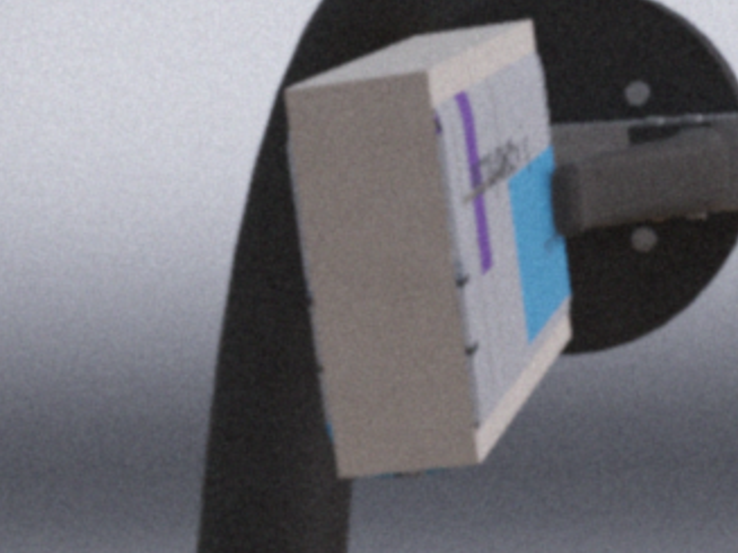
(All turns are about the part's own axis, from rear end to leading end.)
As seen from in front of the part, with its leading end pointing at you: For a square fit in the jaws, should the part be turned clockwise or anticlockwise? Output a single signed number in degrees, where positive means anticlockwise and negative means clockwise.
-4
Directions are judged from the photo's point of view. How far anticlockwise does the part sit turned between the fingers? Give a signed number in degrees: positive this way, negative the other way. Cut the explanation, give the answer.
4
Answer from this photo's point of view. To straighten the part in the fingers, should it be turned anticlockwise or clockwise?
Clockwise
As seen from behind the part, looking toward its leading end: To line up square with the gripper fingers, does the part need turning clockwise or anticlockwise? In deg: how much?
Anticlockwise, 4°
